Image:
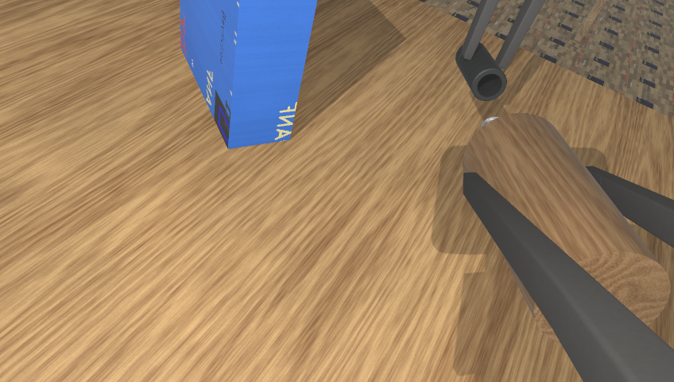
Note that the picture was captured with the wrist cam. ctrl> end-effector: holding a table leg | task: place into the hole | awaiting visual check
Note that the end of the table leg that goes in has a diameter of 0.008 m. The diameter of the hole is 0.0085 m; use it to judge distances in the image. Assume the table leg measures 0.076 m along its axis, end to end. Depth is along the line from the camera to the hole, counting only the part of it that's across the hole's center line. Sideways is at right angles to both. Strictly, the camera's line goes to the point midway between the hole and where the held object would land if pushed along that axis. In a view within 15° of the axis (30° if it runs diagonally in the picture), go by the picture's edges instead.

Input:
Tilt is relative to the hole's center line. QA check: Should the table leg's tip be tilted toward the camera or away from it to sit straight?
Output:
The tip should be tilted 6° toward the camera.

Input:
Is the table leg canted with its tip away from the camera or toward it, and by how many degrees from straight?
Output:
Tip away from the camera, 6°

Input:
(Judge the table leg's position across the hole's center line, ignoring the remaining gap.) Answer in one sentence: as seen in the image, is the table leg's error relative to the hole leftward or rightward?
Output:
Its error is leftward.

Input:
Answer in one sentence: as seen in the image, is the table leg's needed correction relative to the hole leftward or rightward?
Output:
Its needed correction is rightward.
